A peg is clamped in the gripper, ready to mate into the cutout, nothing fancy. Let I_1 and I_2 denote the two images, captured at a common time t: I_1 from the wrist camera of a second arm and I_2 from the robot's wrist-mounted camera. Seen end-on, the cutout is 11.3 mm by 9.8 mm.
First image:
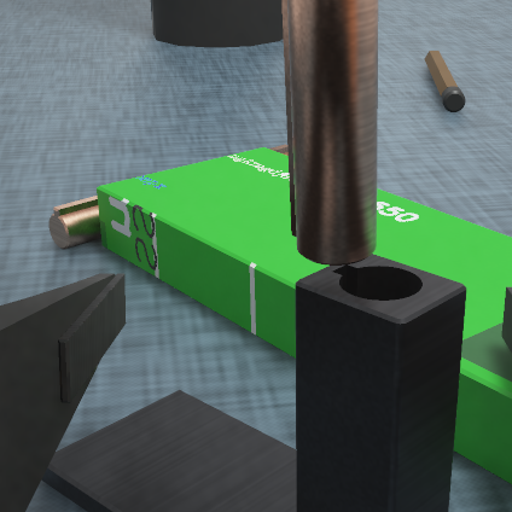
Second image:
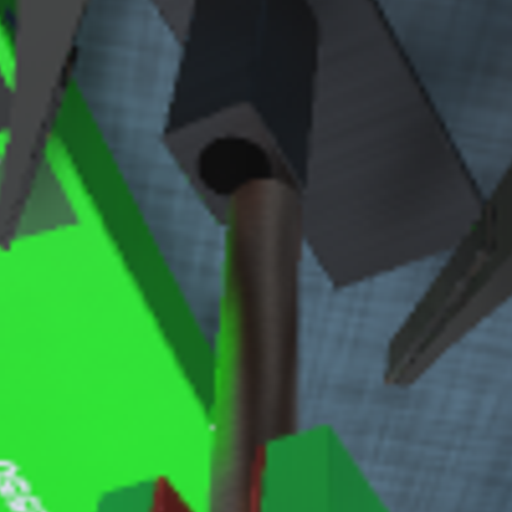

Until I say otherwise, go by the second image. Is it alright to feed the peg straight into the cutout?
No. Tilt the peg's tail end 2 degrees left and 3 degrees away from the camera, pivoting on its tip. Move the peg 4.6 mm left and 3.0 mm towards the camera. Then guide it straight in.
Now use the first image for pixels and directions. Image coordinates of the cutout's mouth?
[380, 282]
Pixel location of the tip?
[336, 249]
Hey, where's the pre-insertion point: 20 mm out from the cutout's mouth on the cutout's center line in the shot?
[387, 113]
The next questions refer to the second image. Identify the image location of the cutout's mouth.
[233, 167]
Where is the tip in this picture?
[264, 206]
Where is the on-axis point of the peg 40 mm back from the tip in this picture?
[256, 417]
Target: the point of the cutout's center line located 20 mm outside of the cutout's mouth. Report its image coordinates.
[219, 265]
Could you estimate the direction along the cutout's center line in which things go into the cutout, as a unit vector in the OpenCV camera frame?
[-0.01, -0.63, 0.78]
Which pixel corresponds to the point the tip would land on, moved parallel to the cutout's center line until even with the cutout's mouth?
[266, 190]
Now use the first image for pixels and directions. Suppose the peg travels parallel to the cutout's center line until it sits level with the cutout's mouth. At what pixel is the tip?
[336, 276]
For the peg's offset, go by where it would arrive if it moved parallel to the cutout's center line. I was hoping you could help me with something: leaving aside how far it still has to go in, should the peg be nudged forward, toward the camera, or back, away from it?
forward
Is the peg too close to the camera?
No.
